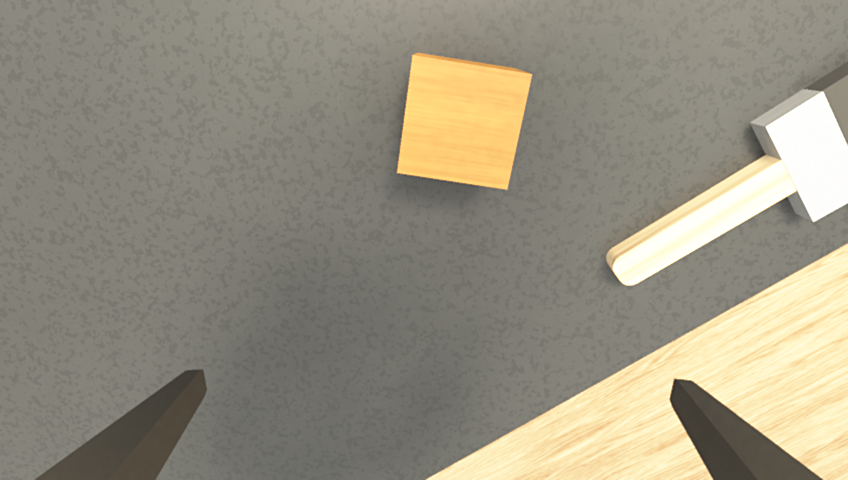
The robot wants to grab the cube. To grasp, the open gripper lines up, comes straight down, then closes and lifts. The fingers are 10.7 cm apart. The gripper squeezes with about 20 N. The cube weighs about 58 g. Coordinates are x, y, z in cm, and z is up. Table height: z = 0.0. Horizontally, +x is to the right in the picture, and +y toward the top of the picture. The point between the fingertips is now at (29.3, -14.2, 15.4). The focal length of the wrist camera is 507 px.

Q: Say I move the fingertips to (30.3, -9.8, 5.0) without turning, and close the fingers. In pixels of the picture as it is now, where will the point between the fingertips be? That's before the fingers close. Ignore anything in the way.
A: (464, 123)

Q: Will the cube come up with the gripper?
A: No
